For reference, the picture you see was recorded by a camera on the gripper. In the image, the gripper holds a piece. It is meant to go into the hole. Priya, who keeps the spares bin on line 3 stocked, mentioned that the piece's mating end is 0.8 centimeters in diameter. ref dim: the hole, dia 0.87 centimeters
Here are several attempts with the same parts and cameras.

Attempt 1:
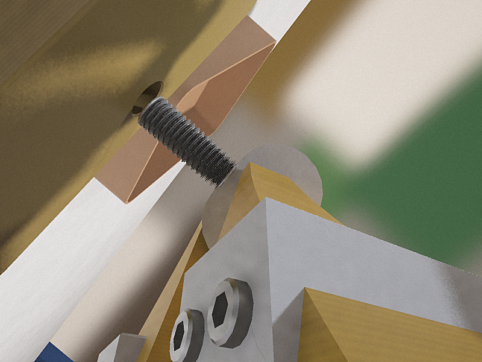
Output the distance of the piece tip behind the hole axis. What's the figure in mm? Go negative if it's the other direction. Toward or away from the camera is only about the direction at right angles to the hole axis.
-0.5
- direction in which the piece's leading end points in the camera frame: [-0.76, -0.65, -0.03]

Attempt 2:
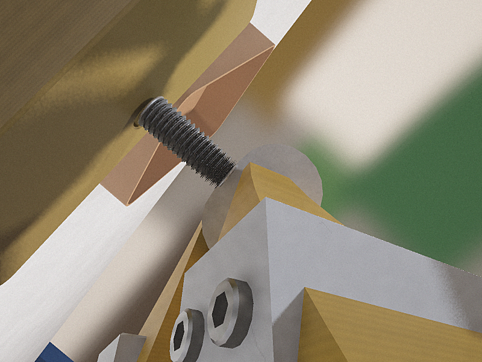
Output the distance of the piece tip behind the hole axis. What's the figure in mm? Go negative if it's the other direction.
-4.3
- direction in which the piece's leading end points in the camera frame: [-0.76, -0.65, -0.03]

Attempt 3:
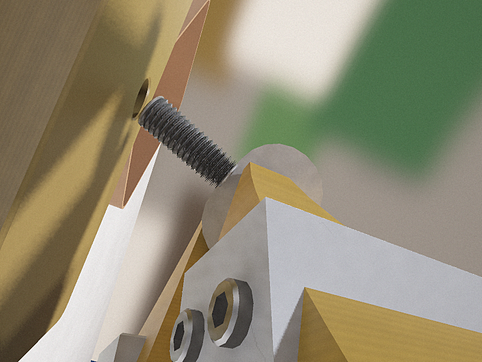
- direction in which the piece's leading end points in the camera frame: [-0.76, -0.65, -0.03]
